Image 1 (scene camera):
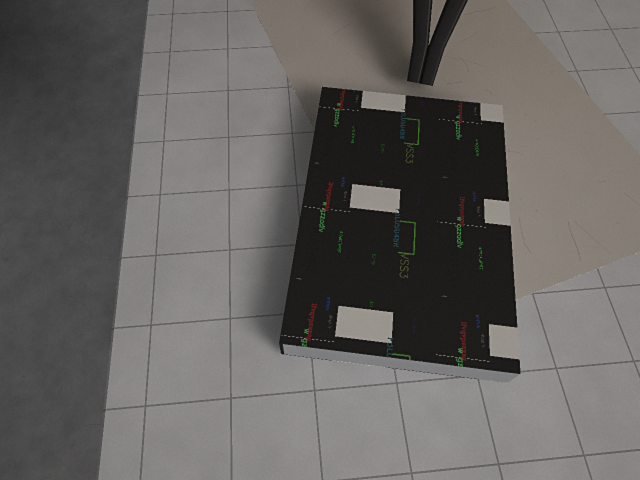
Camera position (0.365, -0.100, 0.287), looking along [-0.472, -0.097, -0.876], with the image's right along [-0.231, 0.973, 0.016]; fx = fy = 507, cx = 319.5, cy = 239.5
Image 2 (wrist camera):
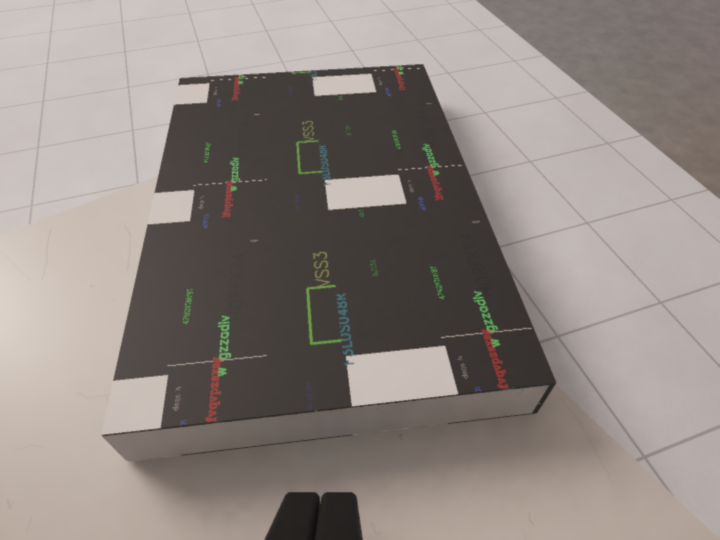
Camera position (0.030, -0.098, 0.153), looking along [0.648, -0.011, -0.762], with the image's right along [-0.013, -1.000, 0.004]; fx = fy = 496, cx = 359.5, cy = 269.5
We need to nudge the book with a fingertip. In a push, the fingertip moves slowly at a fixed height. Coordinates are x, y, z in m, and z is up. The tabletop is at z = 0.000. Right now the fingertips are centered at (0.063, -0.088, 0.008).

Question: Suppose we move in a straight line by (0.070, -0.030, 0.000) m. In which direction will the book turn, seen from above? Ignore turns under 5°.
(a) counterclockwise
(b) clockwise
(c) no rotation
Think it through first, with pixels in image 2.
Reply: The push goes from (320, 530) to (410, 313).
In image 2, it goes mostly up.
The center of mass is at (317, 207). Projected to the push's height, it's at (317, 212).
The push's line passes right of the center of mass.
Pushing up, right of the center of mass, turns it counterclockwise.
Answer: a

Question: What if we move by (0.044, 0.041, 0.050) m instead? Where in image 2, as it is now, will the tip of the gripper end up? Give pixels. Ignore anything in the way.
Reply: (150, 283)
